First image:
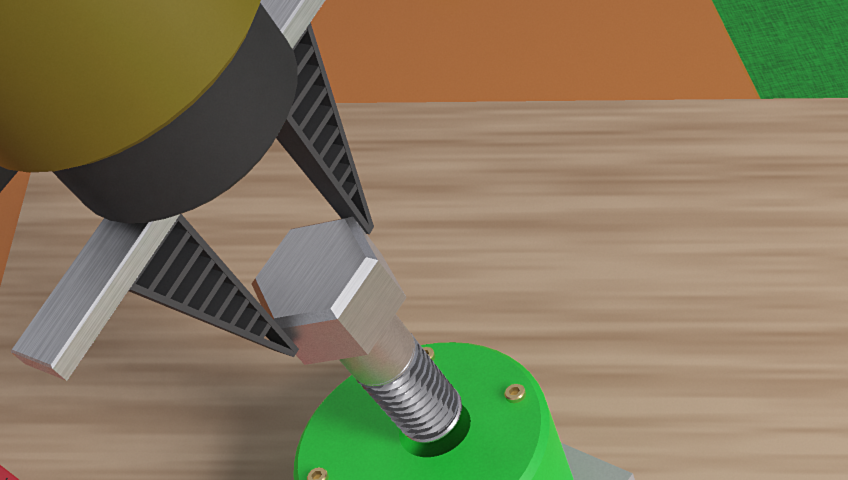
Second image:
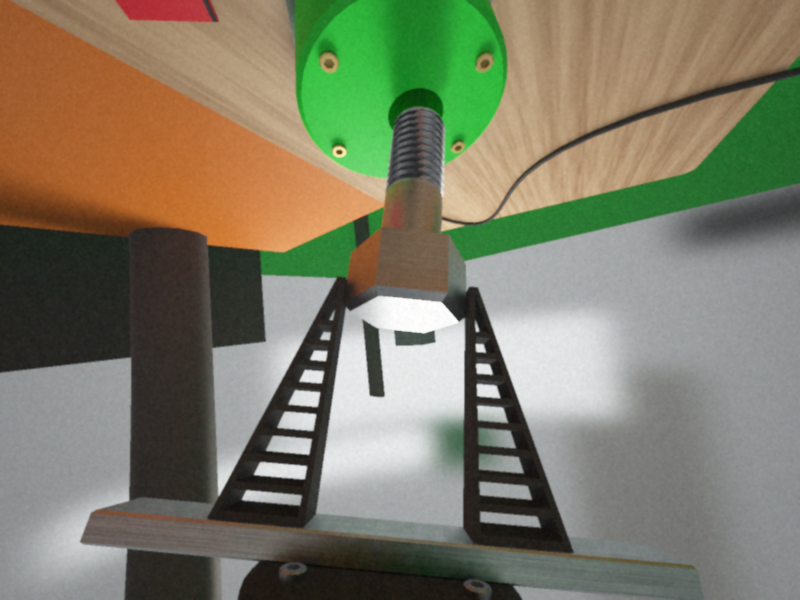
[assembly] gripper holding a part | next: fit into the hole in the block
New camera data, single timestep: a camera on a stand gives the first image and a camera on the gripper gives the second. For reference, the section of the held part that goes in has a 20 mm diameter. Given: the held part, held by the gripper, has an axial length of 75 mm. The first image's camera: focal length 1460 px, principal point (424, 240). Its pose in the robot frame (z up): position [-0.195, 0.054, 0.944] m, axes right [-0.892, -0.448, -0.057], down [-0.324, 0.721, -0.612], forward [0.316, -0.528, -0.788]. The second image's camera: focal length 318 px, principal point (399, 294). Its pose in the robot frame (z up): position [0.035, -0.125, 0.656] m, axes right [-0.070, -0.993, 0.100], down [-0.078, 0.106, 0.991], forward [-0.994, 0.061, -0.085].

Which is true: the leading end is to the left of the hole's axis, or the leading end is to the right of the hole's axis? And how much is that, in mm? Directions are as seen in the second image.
0.2 mm right

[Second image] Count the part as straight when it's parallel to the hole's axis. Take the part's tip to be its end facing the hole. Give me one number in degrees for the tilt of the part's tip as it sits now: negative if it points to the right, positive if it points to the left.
-11.2°

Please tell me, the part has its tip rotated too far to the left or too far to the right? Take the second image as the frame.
Too far to the right.

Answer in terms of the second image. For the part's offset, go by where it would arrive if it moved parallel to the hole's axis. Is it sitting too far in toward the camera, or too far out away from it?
Too far out away from it

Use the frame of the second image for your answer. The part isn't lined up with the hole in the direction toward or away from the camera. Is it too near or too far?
Too far

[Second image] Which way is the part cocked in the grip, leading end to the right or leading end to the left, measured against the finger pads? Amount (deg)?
0.0°

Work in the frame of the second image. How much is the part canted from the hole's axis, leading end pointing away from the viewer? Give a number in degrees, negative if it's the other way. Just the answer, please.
+4.2

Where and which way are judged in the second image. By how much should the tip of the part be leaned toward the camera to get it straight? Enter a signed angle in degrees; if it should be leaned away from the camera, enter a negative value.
4.2°

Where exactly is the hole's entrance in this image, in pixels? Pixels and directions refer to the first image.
(434, 427)

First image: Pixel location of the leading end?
(431, 413)

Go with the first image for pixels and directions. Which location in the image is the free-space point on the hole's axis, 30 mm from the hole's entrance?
(404, 358)

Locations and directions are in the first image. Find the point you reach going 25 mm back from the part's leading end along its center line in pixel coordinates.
(394, 369)

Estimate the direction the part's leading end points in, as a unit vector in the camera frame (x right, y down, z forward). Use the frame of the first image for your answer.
[0.41, 0.57, 0.72]

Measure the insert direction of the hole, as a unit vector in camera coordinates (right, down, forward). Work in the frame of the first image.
[0.28, 0.71, 0.64]

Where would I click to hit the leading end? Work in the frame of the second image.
(419, 128)

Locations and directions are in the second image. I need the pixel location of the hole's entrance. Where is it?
(415, 115)

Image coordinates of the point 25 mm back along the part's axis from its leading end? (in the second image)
(415, 180)

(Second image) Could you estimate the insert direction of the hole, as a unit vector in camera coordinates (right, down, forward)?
[-0.13, -0.92, 0.36]

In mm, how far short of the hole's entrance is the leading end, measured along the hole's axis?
6.2 mm

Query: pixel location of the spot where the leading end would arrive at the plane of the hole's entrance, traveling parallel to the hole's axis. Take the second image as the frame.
(416, 116)

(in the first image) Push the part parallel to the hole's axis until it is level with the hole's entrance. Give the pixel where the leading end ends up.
(437, 427)
